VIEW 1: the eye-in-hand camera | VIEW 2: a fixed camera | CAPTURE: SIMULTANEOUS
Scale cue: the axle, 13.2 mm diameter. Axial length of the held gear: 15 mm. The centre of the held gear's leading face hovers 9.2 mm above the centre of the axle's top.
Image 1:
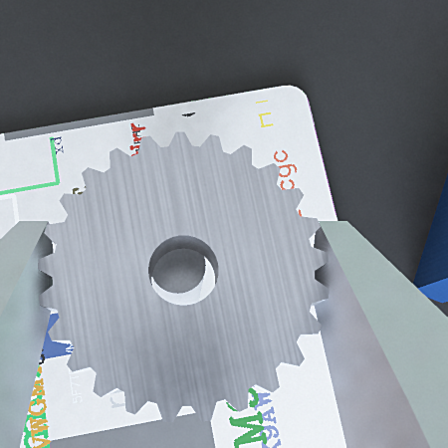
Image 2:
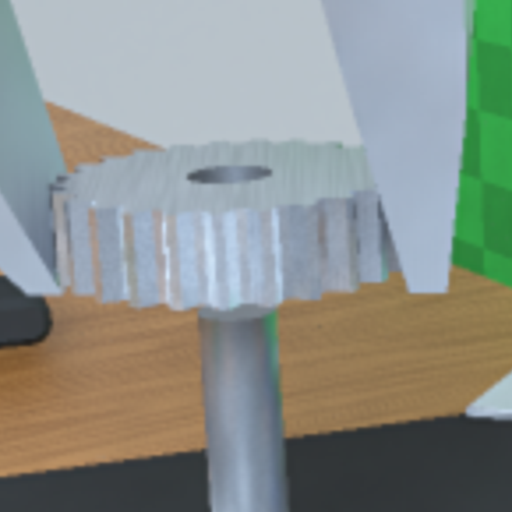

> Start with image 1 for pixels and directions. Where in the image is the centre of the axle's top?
(177, 265)
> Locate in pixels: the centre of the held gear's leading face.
(183, 279)
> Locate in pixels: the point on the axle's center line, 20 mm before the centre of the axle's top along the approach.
(177, 250)
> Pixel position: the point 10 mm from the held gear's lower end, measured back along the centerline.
(183, 273)
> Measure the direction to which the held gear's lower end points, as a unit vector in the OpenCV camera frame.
[0.00, 0.24, 0.97]
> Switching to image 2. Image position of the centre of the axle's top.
(236, 310)
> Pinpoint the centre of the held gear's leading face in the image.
(235, 263)
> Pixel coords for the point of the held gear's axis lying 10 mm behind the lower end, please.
(231, 204)
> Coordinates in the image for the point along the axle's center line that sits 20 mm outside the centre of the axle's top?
(228, 192)
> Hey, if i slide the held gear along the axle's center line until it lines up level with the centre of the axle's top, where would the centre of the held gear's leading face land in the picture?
(238, 317)
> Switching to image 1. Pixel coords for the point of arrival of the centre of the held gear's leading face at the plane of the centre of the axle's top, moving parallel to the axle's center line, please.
(183, 284)
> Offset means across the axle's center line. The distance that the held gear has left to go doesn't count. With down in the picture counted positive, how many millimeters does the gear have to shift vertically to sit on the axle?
-5 mm
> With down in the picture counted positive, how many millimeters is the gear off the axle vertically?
5 mm
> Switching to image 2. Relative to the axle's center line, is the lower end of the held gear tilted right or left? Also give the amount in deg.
0 degrees
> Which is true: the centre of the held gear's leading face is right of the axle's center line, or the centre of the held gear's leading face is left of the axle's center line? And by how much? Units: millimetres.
0 mm
